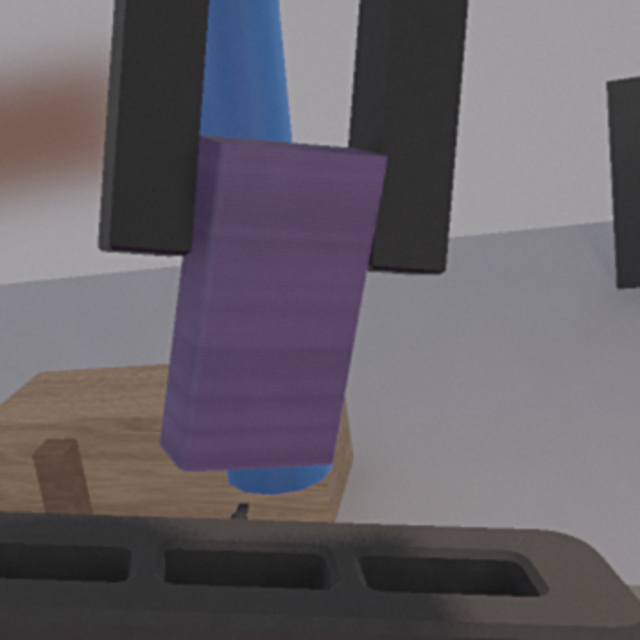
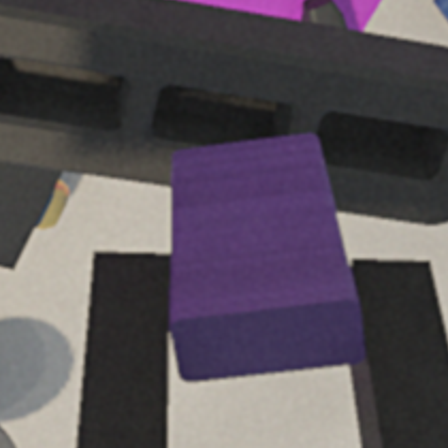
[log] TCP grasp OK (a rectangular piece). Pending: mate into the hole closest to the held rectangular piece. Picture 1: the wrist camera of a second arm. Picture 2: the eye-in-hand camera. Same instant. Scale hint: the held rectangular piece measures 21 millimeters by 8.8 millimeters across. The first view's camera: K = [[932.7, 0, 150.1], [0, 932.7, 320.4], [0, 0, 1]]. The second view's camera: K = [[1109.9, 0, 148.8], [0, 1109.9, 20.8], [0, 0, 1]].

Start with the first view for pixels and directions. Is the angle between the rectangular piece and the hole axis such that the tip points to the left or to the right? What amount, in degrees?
5° left

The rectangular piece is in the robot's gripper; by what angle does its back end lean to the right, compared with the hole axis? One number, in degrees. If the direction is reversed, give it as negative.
5

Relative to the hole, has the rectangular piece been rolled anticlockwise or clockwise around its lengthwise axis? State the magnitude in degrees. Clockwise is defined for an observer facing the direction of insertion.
21° anticlockwise

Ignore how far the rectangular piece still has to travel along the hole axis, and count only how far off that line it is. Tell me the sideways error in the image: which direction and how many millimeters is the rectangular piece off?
Left, 0.7 mm

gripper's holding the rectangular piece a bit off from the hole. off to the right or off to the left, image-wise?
to the left

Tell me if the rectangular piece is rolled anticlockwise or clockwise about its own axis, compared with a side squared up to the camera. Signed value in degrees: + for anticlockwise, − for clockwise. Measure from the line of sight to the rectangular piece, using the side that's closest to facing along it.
28

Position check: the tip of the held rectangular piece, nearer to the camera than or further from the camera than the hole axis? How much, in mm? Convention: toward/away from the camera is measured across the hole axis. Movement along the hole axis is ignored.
2.1 mm nearer

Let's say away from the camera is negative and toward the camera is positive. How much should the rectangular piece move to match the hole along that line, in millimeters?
-2.1 mm

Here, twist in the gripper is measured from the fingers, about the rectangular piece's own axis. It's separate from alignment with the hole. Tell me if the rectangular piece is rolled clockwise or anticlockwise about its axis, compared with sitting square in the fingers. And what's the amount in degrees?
10° anticlockwise
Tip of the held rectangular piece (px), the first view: (246, 452)
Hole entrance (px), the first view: (246, 563)
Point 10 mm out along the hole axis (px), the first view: (249, 493)
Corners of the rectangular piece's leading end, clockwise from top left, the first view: (156, 441), (303, 435), (337, 464), (181, 472)
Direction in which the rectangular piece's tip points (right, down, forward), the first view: [-0.11, 0.96, 0.27]
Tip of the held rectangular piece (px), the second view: (247, 169)
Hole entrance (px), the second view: (223, 124)
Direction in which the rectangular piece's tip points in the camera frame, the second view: [0.02, -0.38, 0.93]
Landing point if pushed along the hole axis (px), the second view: (231, 113)
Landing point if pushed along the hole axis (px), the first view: (240, 570)

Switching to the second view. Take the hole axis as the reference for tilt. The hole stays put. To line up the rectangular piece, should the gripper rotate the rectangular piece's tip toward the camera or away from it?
Rotate the tip 3° toward the camera.
